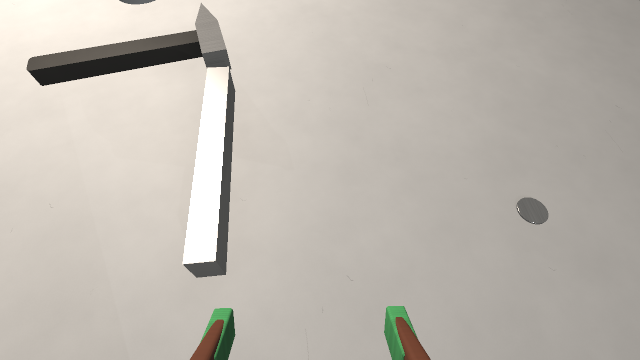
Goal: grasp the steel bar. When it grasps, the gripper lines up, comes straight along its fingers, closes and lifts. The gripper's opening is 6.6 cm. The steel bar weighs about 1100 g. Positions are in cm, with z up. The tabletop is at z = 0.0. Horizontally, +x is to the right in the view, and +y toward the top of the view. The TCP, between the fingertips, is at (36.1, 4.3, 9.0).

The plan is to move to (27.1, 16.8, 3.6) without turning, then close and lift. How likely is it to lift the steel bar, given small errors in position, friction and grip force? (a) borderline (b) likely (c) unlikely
c

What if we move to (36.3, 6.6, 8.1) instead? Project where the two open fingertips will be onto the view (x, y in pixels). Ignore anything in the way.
(247, 276) and (379, 275)

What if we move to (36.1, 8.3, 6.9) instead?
(252, 251) and (369, 250)

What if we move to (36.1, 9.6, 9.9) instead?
(246, 205) and (376, 205)

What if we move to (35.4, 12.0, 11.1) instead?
(234, 153) and (362, 153)

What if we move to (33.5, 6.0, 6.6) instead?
(198, 295) and (323, 294)

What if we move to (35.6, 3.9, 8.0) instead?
(226, 335) and (370, 333)

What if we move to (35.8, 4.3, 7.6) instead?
(234, 327) and (373, 324)
